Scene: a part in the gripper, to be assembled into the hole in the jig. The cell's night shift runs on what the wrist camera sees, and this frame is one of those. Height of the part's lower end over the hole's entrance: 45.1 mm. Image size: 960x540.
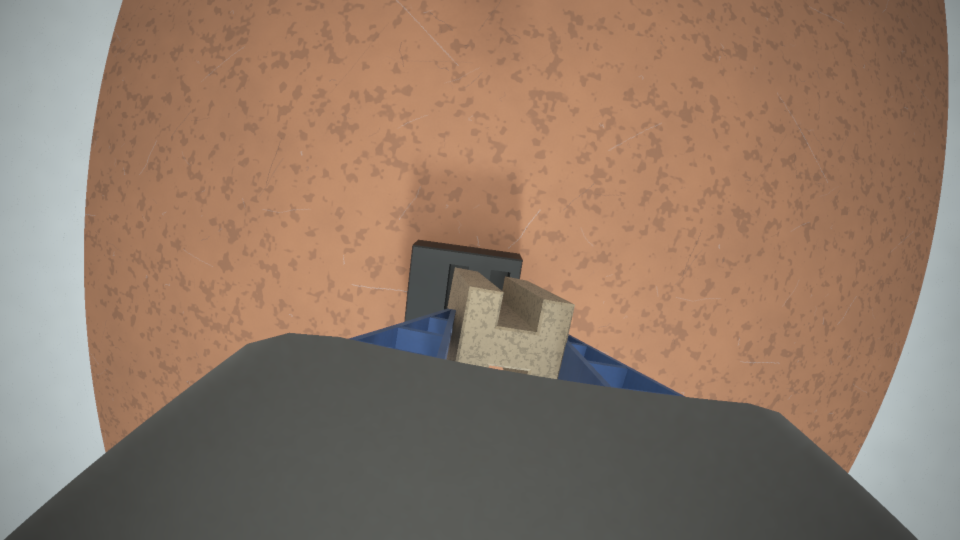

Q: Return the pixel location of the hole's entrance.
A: (475, 297)

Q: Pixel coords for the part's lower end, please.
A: (484, 309)

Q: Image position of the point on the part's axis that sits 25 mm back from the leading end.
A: (492, 321)

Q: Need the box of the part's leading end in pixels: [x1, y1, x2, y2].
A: [443, 270, 524, 347]

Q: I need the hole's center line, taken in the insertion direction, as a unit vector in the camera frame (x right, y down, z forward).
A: [0.01, -0.19, 0.98]

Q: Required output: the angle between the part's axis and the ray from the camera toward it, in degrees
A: 13

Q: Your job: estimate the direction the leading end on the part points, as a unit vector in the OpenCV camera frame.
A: [-0.12, -0.09, 0.99]

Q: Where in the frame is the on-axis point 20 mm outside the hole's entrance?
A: (475, 307)

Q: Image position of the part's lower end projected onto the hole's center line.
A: (473, 323)

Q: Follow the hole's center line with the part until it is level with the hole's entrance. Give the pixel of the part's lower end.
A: (484, 286)

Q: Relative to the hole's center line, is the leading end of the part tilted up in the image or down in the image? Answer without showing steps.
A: down

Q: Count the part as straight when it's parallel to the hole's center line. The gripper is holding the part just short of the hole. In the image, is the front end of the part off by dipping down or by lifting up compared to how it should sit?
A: down

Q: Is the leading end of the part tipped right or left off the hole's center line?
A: left

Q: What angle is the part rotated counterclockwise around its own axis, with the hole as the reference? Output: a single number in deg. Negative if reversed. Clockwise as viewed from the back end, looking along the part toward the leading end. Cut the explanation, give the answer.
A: -3

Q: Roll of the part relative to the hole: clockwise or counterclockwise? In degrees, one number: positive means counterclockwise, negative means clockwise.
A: -3

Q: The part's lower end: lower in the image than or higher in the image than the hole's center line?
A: higher

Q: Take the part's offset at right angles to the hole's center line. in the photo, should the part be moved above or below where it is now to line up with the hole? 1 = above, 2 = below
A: 2

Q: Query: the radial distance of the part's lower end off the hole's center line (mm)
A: 7.7
